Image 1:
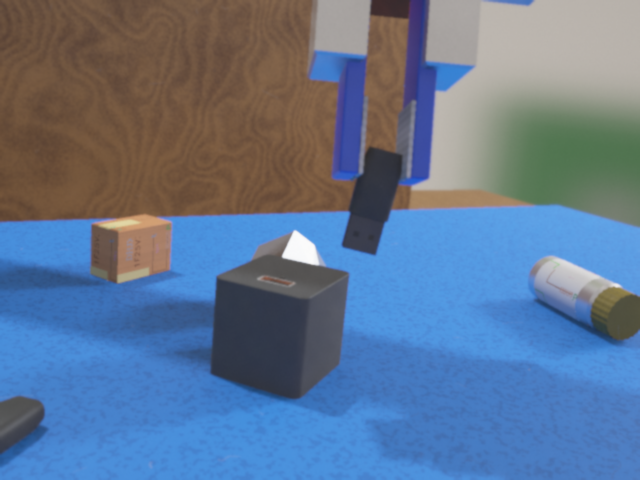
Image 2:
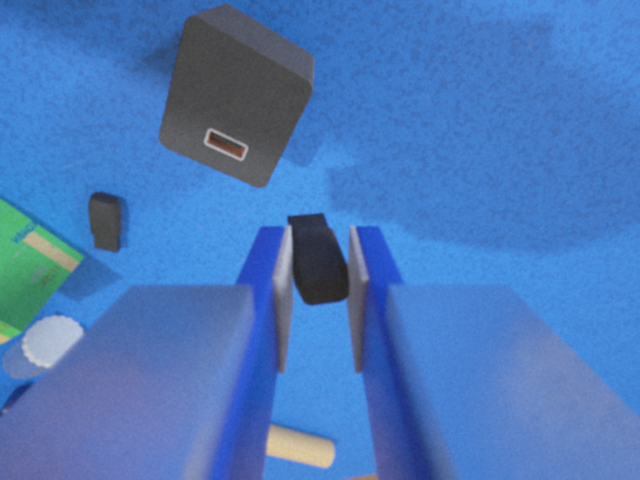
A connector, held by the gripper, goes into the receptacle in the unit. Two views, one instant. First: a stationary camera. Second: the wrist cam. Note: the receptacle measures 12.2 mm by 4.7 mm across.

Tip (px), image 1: (358, 250)
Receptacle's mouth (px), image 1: (276, 281)
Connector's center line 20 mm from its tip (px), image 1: (373, 194)
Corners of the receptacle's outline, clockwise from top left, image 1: (258, 279), (264, 276), (293, 283), (288, 286)
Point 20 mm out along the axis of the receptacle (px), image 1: (280, 228)
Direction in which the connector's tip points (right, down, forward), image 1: [-0.26, 0.96, 0.12]
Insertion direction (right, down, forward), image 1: [-0.09, 0.97, 0.24]
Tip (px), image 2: (305, 219)
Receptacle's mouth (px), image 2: (226, 145)
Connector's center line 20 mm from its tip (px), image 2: (315, 255)
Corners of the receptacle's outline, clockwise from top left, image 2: (210, 130), (246, 147), (241, 158), (206, 142)
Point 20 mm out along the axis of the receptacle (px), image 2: (211, 173)
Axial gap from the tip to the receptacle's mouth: 18.6 mm
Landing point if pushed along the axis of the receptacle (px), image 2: (307, 190)
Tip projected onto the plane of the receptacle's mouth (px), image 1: (352, 301)

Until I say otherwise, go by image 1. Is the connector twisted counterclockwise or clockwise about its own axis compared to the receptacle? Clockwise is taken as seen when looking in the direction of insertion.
Counterclockwise

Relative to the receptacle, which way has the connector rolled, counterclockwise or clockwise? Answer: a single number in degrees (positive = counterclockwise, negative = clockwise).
28

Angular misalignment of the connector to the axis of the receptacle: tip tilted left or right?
Left

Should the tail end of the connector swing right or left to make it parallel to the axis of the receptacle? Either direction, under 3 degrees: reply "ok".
Left

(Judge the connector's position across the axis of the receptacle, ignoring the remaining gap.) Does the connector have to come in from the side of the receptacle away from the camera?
No

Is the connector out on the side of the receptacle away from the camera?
No

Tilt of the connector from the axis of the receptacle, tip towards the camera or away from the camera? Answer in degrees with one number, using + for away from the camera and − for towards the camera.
-7

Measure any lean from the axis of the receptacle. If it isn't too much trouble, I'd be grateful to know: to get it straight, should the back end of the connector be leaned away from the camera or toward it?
Toward
